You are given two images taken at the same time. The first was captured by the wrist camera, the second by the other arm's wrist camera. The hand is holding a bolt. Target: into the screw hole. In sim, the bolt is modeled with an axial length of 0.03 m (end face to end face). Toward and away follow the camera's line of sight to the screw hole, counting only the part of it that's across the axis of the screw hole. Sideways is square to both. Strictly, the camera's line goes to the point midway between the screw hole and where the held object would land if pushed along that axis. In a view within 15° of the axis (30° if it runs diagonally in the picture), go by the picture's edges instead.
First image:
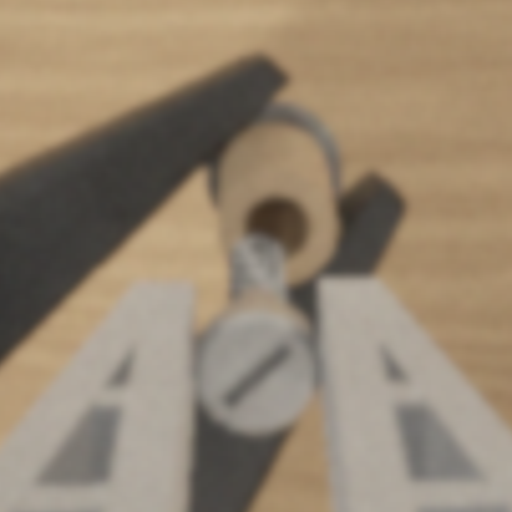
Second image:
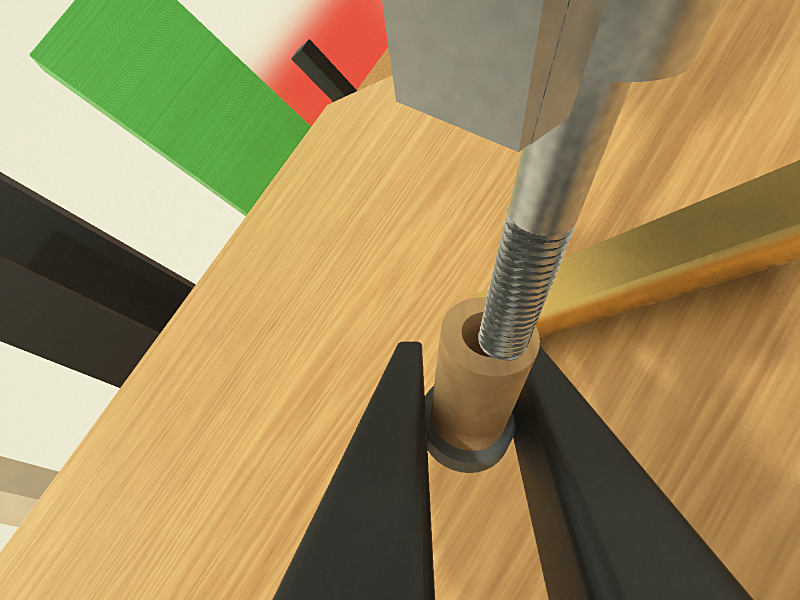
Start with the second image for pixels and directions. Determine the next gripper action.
Move the bolt 1.4 mm left and 2.6 mm farther from the camera. Then guide it straight in.
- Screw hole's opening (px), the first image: (276,228)
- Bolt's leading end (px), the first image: (256,261)
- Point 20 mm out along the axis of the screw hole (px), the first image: (280,293)
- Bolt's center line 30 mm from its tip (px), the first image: (257,373)
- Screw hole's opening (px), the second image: (489,333)
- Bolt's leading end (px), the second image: (502,341)
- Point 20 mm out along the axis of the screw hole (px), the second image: (533,171)
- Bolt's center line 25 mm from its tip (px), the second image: (584,78)
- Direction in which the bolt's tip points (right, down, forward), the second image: [0.00, 0.65, 0.76]
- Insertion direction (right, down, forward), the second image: [0.00, 0.65, 0.76]
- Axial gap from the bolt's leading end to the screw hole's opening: 2.7 mm
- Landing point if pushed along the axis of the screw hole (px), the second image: (497,356)
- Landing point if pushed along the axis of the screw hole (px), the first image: (255,253)

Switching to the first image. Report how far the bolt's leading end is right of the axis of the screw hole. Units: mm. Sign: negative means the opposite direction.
-2.0
